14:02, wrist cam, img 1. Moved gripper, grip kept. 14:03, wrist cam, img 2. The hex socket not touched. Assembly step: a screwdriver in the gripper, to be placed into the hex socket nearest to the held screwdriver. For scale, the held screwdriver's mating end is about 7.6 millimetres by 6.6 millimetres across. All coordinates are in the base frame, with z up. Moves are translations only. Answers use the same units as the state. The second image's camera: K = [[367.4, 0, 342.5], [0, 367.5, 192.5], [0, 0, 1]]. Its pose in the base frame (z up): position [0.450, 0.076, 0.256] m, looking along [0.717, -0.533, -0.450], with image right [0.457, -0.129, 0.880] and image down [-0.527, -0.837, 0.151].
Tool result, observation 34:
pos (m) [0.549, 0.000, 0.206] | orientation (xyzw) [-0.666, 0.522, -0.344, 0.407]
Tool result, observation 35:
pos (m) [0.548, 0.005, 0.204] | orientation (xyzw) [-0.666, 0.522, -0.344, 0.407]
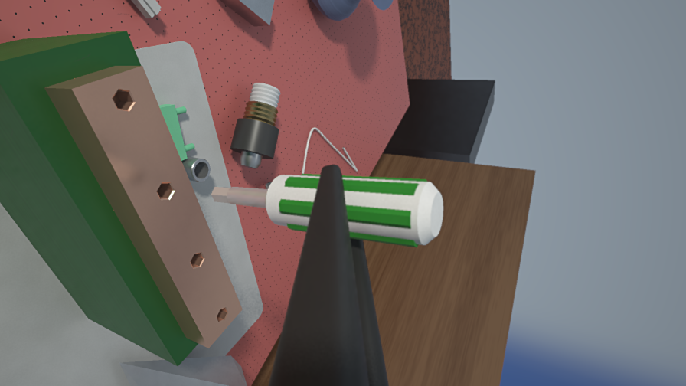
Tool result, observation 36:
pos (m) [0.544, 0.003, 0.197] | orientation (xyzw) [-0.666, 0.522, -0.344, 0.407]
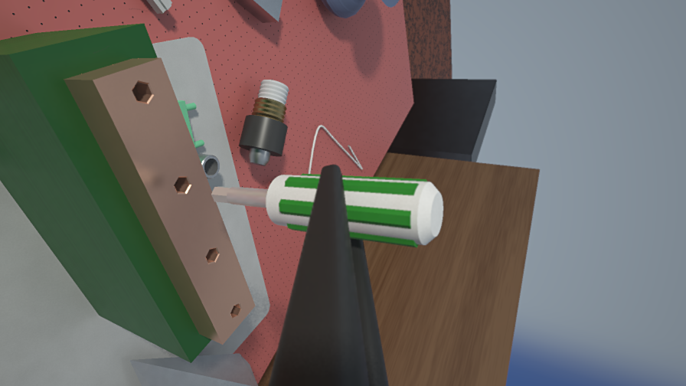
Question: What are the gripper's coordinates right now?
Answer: [0.544, 0.003, 0.197]

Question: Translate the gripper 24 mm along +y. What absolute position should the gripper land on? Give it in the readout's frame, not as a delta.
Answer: [0.544, 0.027, 0.197]

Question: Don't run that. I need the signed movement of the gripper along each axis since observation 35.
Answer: [-0.004, -0.002, -0.007]

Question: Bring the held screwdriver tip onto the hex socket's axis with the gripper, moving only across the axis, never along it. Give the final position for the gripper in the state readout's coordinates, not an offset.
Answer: [0.543, 0.005, 0.197]
